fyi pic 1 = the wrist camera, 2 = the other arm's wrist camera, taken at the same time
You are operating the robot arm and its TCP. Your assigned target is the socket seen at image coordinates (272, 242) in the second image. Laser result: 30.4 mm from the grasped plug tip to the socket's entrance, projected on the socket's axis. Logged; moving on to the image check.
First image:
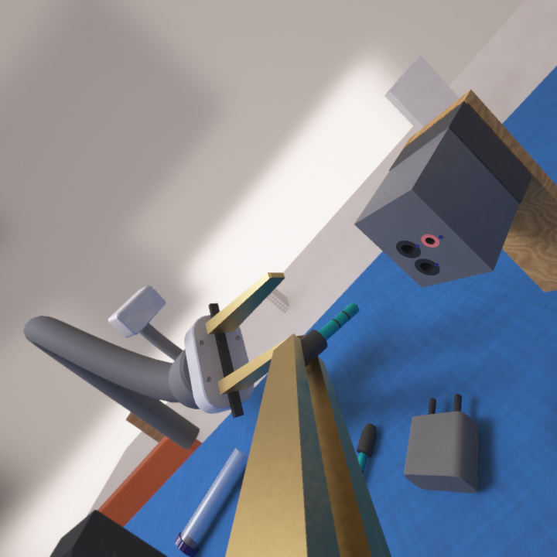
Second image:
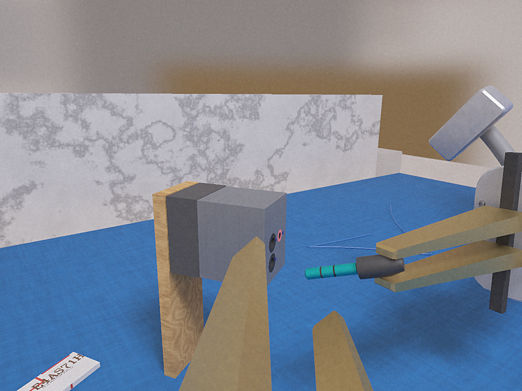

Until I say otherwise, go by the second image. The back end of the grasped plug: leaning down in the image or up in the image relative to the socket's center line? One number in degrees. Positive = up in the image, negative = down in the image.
16
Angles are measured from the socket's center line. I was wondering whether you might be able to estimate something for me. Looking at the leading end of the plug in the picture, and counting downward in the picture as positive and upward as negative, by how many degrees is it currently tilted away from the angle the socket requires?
+16°
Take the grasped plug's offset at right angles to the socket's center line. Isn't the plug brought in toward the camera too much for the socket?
Yes
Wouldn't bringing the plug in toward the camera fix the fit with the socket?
No
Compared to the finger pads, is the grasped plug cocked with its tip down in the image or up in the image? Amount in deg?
down, 14°
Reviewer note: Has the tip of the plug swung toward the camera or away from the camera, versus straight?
The tip has swung 7° away from the camera.
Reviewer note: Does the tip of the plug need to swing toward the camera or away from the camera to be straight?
The tip needs to swing 7° toward the camera.
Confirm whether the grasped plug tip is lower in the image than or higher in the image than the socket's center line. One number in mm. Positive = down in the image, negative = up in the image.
15
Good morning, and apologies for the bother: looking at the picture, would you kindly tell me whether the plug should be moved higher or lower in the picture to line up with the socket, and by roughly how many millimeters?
Higher, by 15 mm
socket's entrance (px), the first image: [408, 249]
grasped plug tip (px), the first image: [355, 306]
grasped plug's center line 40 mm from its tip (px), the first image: [305, 350]
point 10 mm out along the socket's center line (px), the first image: [400, 263]
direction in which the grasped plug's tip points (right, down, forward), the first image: [0.74, -0.52, 0.43]
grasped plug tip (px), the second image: [306, 274]
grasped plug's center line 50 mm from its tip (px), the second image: [397, 263]
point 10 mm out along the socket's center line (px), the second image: [287, 245]
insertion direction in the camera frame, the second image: [-0.93, -0.11, 0.35]
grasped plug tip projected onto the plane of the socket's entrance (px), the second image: [256, 265]
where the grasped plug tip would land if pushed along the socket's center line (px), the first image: [378, 266]
